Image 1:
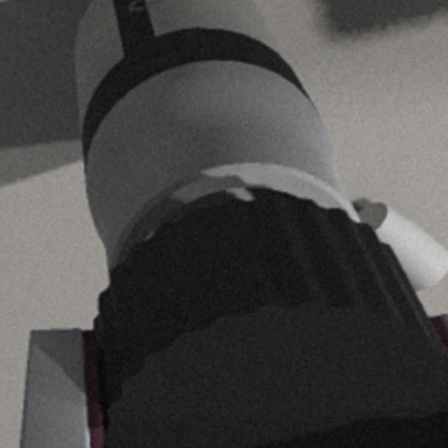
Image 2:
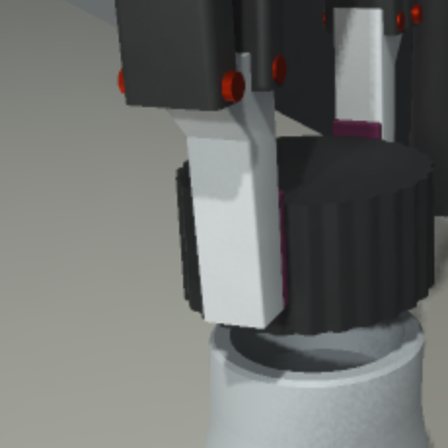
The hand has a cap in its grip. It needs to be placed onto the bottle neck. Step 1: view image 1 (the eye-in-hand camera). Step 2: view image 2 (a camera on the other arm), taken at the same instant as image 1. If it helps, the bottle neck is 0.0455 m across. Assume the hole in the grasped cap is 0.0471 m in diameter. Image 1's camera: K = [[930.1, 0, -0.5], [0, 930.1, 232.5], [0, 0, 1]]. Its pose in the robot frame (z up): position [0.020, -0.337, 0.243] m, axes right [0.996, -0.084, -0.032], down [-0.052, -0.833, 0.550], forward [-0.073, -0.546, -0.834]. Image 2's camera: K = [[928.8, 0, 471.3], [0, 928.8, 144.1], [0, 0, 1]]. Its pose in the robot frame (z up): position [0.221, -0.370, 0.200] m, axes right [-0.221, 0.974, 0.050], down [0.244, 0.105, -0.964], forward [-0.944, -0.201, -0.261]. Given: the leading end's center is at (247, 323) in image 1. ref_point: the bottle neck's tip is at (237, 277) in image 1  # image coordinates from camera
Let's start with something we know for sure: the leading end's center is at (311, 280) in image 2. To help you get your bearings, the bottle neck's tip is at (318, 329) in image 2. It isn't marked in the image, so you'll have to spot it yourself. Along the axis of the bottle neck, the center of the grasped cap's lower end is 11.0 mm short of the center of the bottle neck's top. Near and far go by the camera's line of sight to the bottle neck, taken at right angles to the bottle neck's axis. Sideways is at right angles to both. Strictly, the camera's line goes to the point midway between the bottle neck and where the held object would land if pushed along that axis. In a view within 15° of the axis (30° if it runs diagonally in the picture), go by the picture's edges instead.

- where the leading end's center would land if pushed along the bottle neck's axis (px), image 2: (311, 328)
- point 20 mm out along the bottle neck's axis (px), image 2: (319, 242)

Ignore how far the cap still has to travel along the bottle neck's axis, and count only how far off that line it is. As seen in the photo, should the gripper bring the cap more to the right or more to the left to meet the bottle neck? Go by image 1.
It should bring it more to the right.
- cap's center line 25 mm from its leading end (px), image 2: (308, 168)
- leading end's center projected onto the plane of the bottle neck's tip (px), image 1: (235, 285)
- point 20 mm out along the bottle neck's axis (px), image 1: (259, 350)

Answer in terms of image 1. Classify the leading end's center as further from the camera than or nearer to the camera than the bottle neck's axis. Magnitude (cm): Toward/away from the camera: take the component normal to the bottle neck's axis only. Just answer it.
further, 0.16 cm

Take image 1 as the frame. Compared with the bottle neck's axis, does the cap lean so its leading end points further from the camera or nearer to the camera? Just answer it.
nearer

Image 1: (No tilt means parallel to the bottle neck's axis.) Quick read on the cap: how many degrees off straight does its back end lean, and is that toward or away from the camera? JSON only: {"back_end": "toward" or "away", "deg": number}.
{"back_end": "away", "deg": 2}
